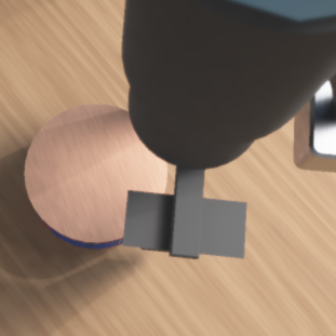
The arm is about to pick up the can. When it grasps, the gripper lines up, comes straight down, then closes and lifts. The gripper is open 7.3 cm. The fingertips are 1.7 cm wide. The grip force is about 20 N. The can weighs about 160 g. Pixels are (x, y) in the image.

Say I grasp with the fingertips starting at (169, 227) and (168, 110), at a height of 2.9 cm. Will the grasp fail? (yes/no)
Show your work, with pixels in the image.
Way in: clear.
The fingers overlap it by 0.6 cm from their tips.
They meet a corner or a slope.
That's too steep for friction to hold.
Answer: yes
